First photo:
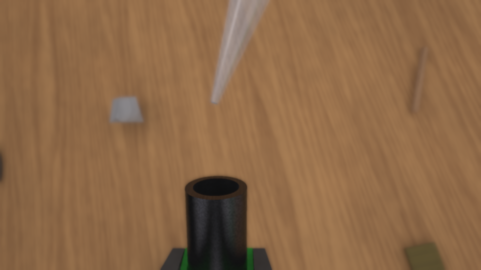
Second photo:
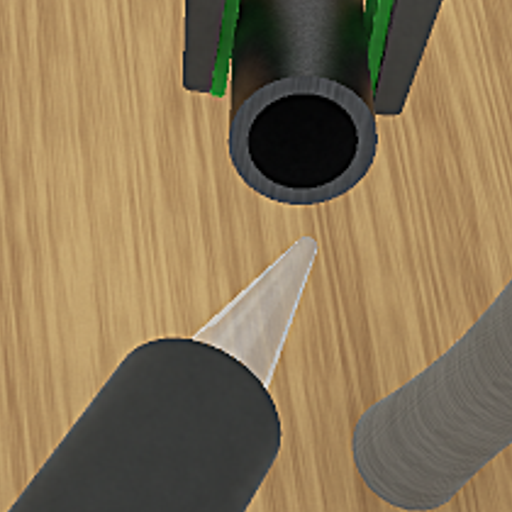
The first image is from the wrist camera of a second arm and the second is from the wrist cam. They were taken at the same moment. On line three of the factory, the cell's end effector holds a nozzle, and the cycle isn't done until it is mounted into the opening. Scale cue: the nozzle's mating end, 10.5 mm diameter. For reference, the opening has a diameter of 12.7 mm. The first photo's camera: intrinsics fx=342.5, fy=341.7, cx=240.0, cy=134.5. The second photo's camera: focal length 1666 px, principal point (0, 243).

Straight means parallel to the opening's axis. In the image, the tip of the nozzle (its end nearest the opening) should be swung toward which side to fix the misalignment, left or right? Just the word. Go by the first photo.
right

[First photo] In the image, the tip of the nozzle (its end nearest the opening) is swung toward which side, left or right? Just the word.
left

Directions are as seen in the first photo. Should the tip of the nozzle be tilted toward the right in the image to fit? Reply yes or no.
yes
